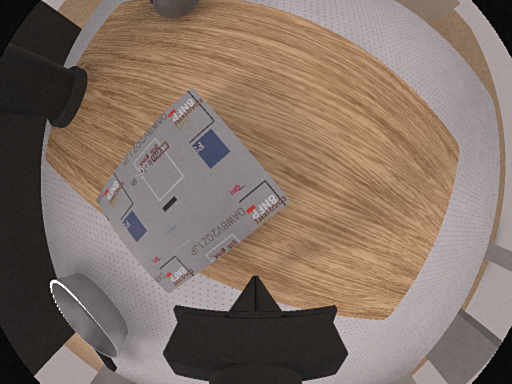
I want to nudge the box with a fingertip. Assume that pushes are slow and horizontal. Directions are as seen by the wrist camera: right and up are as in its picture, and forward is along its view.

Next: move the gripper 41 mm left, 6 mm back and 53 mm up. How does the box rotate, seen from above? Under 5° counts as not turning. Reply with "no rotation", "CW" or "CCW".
no rotation

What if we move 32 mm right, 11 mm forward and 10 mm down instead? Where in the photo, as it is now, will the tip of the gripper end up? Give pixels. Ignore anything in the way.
(288, 283)
